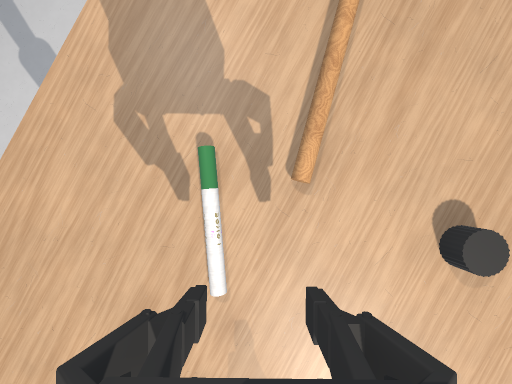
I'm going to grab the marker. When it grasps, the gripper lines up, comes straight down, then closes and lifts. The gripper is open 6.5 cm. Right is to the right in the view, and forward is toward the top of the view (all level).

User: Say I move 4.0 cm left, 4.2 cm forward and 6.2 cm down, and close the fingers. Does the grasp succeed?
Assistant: No

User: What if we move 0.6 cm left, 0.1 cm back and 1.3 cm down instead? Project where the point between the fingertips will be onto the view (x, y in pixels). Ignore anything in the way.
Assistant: (248, 296)
